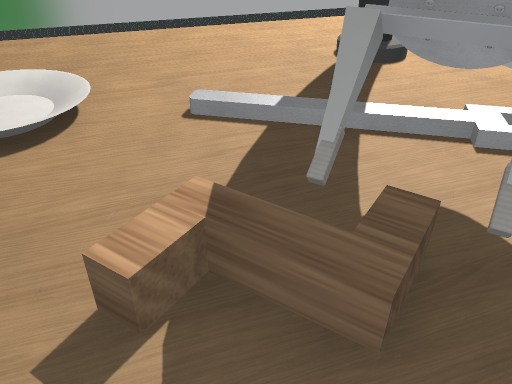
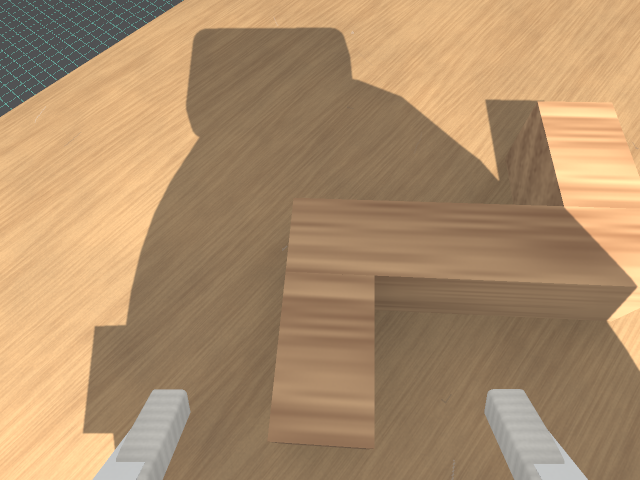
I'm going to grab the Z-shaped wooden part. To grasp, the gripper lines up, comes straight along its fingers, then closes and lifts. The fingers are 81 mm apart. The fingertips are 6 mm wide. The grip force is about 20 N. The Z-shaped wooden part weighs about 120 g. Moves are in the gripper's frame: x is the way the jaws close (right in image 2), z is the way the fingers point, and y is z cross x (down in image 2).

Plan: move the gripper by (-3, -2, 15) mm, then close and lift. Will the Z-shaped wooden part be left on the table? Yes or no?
No

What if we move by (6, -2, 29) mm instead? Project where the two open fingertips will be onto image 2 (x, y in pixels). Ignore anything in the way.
(233, 332) and (473, 330)
